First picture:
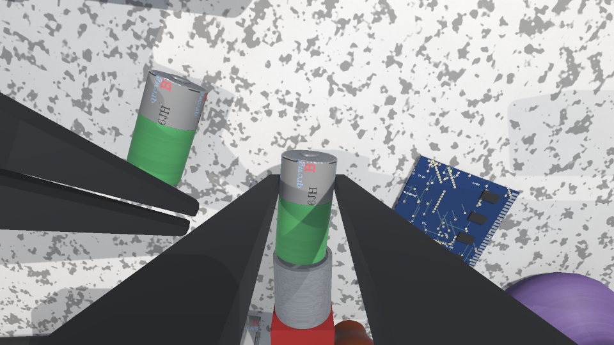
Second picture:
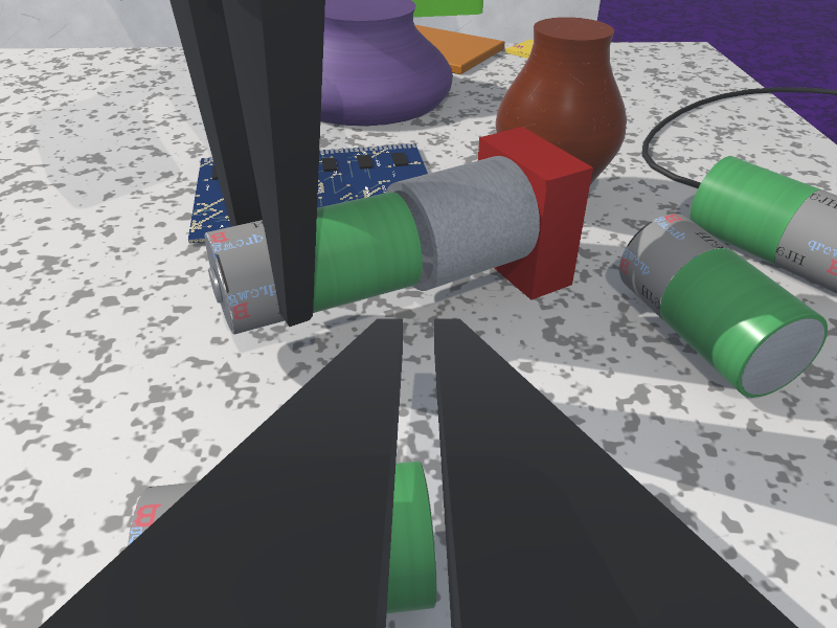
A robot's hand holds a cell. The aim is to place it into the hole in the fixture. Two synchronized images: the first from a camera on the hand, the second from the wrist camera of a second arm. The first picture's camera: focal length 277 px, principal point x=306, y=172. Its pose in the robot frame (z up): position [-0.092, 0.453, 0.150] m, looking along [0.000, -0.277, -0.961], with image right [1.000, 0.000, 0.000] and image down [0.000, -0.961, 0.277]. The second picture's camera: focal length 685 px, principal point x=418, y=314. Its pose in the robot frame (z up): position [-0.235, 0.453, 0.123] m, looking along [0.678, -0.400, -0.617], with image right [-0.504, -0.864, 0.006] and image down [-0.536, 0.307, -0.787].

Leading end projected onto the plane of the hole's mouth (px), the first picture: x=300, y=254
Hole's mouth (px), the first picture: x=302, y=253
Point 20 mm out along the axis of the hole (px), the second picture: x=342, y=257
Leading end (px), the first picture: x=300, y=250
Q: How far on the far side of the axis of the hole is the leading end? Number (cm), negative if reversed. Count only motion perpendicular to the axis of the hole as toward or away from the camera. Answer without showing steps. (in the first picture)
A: -0.1
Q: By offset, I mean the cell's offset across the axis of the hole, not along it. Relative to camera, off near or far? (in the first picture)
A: Near
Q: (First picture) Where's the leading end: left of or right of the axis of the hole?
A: Left
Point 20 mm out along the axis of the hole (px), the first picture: x=302, y=218
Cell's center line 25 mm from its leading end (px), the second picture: x=314, y=260
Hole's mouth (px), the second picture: x=408, y=237
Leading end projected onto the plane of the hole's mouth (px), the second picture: x=410, y=236
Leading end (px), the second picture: x=403, y=239
